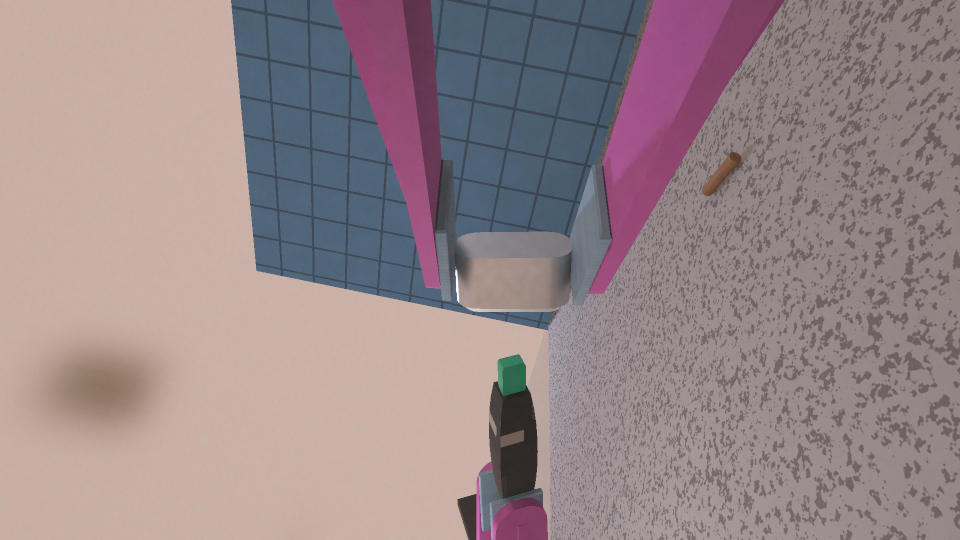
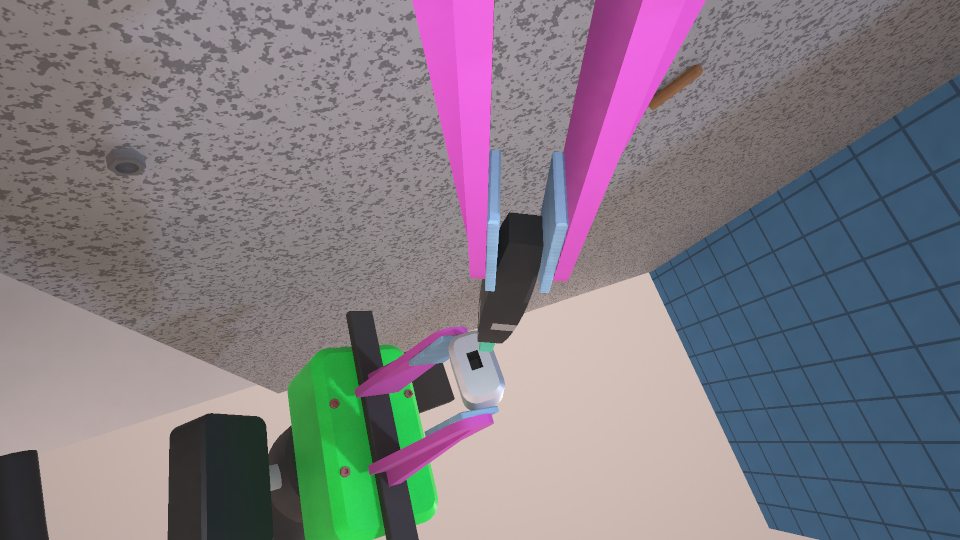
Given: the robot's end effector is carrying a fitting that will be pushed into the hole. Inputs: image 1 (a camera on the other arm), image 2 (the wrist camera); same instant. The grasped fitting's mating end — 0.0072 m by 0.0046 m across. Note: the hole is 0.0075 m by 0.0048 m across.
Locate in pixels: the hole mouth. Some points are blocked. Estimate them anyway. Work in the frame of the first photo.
(518, 299)
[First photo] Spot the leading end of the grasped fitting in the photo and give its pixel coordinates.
(511, 360)
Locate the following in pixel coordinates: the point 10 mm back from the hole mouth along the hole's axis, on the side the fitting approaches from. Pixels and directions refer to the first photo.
(518, 331)
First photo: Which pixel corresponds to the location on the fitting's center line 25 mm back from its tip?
(512, 418)
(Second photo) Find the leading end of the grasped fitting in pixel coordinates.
(485, 343)
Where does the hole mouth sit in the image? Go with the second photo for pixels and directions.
(474, 360)
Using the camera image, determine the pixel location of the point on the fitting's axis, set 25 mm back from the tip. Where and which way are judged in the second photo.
(496, 312)
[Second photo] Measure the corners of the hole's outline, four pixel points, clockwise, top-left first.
(466, 353), (477, 349), (483, 366), (471, 370)
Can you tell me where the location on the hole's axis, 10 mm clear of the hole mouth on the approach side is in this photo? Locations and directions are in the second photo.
(474, 351)
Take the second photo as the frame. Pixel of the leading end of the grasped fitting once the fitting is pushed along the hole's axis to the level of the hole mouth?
(484, 362)
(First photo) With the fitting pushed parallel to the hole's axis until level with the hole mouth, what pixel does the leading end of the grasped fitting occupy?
(510, 293)
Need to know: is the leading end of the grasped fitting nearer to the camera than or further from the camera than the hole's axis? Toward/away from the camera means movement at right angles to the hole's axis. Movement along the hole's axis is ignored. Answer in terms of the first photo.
Further
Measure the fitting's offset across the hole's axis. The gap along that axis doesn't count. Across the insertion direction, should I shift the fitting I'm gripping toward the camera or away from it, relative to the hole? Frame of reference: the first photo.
I should shift it toward the camera.
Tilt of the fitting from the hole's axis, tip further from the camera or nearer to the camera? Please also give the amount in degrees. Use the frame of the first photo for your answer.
Nearer, 7°
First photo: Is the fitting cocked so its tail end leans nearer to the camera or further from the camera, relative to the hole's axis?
Further
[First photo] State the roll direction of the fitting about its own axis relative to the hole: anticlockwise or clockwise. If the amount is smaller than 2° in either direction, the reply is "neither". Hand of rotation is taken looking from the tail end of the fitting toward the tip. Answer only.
Clockwise
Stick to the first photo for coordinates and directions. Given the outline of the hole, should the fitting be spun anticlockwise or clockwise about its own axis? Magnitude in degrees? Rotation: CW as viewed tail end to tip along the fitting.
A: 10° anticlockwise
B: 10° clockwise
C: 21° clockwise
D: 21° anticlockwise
D
